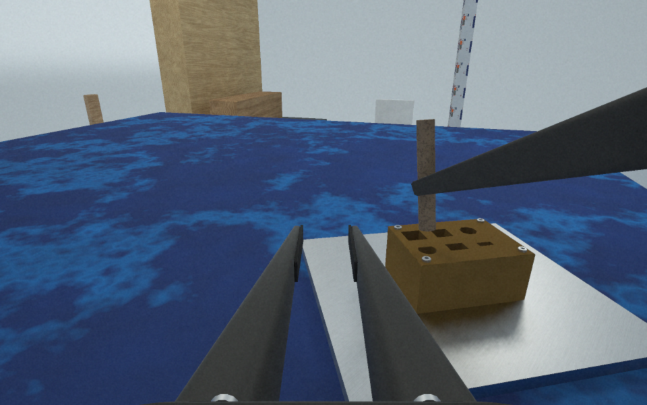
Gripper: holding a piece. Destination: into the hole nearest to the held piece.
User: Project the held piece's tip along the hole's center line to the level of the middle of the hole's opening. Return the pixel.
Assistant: (425,245)
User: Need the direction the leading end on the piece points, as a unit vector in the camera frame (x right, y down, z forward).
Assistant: [0.08, 0.97, 0.24]
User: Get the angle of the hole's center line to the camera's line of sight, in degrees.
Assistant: 63°
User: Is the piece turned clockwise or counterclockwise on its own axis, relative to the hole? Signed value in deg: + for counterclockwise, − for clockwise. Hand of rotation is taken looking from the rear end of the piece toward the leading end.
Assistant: -21
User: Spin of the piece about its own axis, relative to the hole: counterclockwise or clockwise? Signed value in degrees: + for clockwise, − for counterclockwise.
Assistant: 21
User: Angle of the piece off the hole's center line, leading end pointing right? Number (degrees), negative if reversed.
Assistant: 7
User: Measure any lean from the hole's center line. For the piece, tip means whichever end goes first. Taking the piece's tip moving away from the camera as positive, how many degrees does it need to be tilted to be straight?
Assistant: 6°
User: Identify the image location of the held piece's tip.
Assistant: (427,228)
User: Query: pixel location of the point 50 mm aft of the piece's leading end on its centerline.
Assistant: (426,151)
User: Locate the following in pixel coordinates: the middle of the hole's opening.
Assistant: (427,249)
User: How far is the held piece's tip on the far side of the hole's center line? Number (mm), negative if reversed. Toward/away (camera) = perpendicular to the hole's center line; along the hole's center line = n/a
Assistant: 5.8
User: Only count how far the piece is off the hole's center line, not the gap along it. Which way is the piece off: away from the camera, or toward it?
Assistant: away
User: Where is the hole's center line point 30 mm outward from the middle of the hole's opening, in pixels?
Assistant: (432,206)
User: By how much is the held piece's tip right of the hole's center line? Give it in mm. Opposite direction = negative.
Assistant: -1.6
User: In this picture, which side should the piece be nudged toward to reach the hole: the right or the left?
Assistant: It should be nudged toward the right.
